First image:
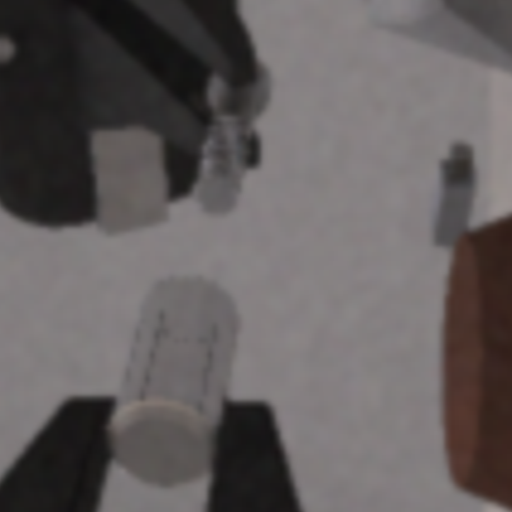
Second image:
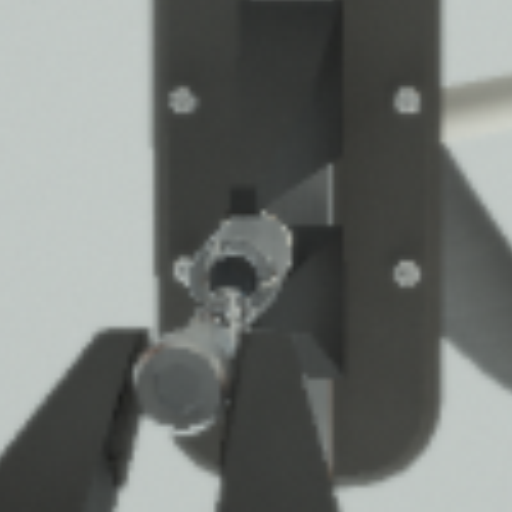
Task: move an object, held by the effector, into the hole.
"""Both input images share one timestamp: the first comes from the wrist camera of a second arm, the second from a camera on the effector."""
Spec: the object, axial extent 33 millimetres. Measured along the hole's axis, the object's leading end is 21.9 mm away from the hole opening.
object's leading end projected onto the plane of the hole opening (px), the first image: (194, 297)
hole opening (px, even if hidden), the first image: (190, 315)
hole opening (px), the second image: (231, 280)
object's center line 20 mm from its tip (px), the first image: (232, 123)
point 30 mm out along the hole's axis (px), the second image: (194, 333)
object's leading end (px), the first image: (216, 197)
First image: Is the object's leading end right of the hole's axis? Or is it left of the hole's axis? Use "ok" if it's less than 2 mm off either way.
ok
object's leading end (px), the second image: (228, 311)
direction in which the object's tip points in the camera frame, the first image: [-0.04, 0.47, -0.88]
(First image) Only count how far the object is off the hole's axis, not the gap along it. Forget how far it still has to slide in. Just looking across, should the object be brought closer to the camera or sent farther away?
farther away
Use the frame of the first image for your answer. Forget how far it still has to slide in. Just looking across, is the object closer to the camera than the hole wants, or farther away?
closer
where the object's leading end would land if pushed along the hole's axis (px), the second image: (251, 275)
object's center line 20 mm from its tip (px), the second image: (201, 353)
